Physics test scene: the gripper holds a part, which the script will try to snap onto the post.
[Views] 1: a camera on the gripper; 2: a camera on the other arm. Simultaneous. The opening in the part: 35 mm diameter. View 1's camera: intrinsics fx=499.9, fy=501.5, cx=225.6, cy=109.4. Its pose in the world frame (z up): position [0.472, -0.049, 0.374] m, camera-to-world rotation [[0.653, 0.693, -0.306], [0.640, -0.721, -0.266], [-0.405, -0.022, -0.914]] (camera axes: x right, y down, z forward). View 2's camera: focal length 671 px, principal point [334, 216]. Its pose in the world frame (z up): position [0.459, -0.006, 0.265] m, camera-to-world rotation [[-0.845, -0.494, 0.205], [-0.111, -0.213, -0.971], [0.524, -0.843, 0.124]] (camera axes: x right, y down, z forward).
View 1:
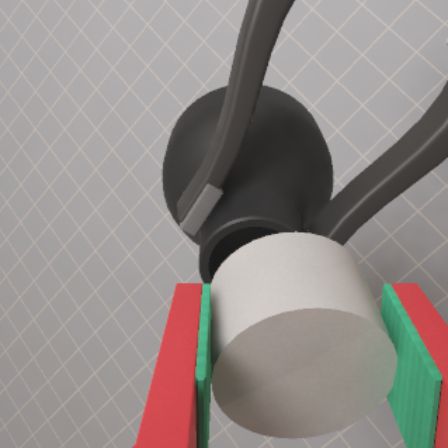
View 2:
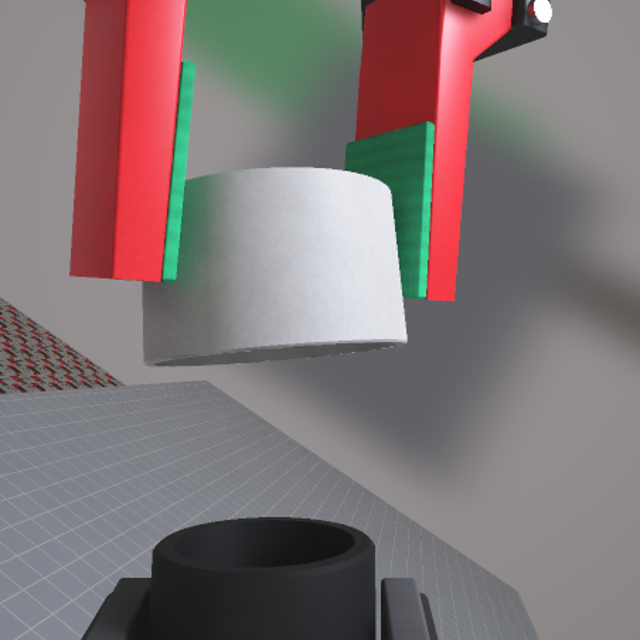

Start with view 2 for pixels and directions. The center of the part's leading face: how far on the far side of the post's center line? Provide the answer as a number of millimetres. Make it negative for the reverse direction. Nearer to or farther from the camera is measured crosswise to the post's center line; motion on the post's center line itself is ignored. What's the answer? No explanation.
-15

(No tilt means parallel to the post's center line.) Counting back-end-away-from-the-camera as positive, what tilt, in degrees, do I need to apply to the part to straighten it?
-2 degrees

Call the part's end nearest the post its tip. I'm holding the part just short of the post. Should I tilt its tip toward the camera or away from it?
Away from the camera.

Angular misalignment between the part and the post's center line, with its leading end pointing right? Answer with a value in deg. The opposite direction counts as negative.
5

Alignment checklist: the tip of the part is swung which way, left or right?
right

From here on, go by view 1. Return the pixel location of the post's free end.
[254, 266]

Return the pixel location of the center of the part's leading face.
[286, 294]

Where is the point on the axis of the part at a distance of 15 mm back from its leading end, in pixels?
[298, 346]

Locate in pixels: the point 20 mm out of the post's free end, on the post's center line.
[258, 314]

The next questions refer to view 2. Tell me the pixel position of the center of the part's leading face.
[278, 355]

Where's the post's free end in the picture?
[265, 540]

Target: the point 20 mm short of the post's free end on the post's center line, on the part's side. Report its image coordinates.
[268, 409]

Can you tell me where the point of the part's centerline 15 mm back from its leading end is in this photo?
[271, 254]

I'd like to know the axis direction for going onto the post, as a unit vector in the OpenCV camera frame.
[0.00, 0.98, -0.21]

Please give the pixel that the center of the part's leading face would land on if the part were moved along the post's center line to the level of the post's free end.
[274, 568]

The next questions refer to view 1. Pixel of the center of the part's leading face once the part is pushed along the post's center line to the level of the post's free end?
[275, 227]
